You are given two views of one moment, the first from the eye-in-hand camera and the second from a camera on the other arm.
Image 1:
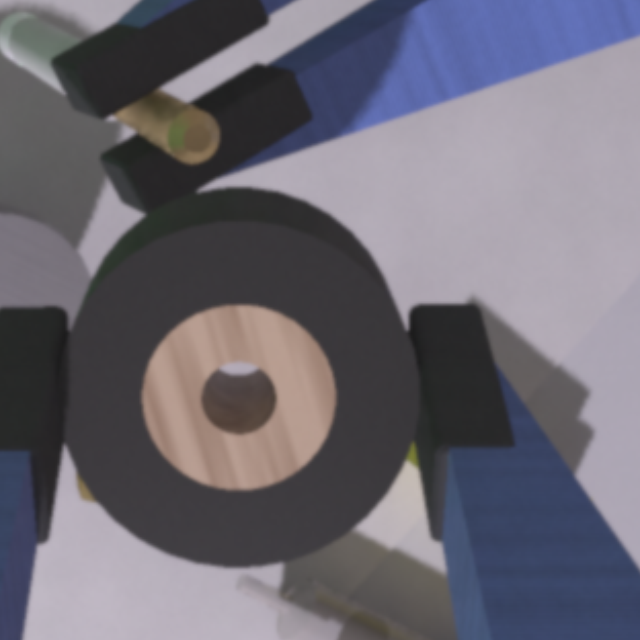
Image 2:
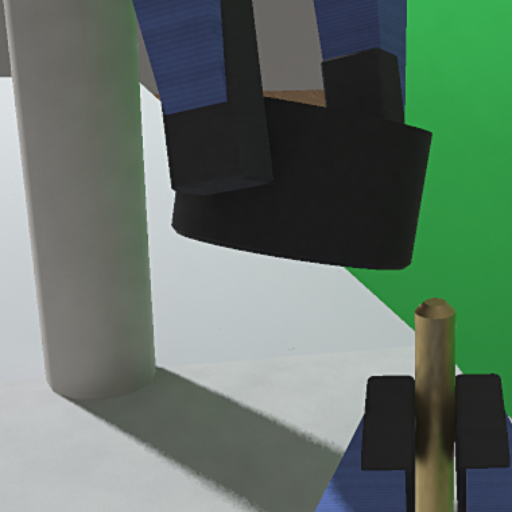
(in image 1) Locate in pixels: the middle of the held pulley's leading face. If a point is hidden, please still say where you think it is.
(238, 342)
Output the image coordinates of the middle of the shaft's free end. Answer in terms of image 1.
(197, 138)
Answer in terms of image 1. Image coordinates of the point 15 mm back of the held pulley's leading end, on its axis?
(238, 381)
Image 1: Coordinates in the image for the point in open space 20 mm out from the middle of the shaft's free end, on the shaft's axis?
(253, 171)
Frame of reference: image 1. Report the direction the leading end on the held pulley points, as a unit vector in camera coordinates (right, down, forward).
[-0.01, -0.20, 0.98]
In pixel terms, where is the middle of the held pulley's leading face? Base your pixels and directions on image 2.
(292, 249)
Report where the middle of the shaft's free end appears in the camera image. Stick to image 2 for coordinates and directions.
(435, 302)
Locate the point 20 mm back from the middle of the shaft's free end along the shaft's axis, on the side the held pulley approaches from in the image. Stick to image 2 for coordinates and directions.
(435, 169)
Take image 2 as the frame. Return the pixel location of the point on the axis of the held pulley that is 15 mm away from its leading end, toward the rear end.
(307, 150)
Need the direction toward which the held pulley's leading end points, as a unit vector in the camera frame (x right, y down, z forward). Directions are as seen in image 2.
[-0.17, 0.98, 0.14]
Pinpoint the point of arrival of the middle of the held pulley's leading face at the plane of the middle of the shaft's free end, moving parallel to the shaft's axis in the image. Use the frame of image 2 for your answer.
(295, 284)
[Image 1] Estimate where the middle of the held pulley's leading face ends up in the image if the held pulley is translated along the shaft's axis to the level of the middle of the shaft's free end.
(223, 328)
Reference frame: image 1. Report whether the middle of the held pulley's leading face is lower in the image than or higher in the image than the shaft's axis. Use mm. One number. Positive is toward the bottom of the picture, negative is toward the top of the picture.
22.5
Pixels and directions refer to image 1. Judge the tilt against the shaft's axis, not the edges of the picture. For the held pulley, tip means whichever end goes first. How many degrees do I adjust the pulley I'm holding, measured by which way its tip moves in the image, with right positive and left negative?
-18°
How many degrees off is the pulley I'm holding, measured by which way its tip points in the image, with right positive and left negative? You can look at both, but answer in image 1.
18°
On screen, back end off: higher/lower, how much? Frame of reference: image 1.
Higher, 2°
